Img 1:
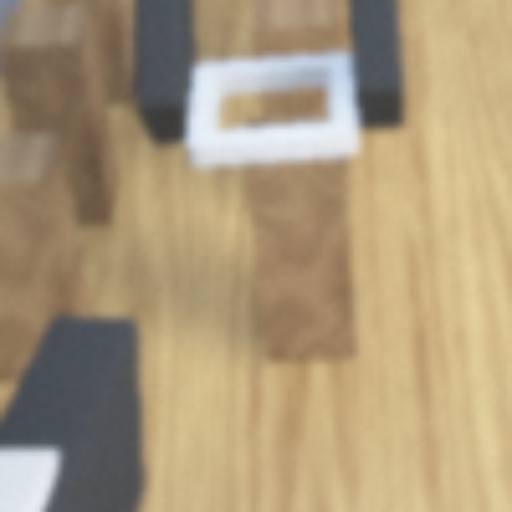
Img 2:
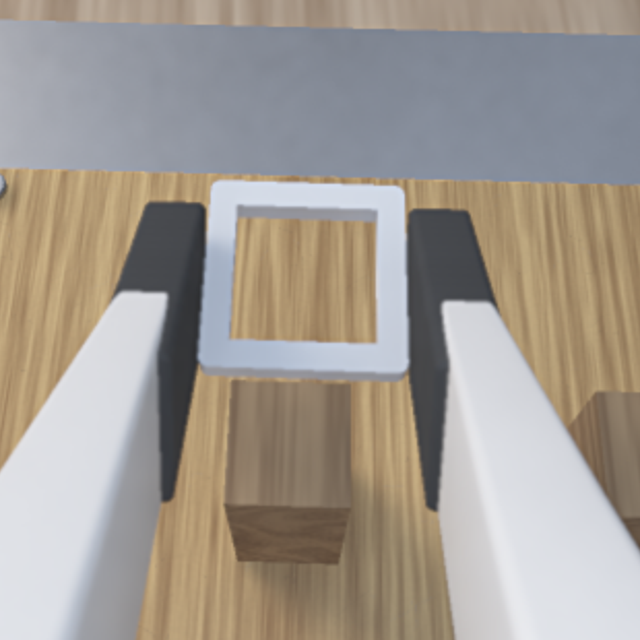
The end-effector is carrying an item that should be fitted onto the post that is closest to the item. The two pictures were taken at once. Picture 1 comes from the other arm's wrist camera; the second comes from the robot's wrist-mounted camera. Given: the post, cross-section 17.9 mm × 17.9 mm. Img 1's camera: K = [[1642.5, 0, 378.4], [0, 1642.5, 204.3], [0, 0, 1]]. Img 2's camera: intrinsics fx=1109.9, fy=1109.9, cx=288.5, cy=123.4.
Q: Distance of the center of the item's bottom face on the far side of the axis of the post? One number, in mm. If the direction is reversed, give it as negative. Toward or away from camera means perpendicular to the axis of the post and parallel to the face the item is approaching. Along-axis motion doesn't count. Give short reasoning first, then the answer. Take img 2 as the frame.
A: Img 2: lower end at [304, 283], post at [288, 442]
Img 1: lower end at [275, 118], post at [293, 138]
Let g be the gap along the axis, d the offset away from img 2's camera, and s the offset to the right in img 2
s ≈ 2.0 mm
In img 2 it looks 21.5 mm out along the axis: 0.25 g + 0.97 d - 0.02 s = 21.5
In img 1 it looks 3.8 mm out along the axis: 0.86 g - 0.51 d + 0.02 s = 3.8
Solving: g = 15.2 mm, d = 18.3 mm
Answer: 18.3
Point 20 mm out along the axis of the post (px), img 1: [283, 44]
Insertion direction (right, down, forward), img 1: [0.06, 0.83, 0.55]
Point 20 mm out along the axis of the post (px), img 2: [288, 401]
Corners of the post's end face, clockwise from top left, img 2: [230, 379], [350, 383], [350, 508], [223, 504]
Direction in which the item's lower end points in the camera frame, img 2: [-0.01, 0.52, 0.86]
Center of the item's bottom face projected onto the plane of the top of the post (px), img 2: [303, 322]
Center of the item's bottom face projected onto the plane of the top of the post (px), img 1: [283, 192]
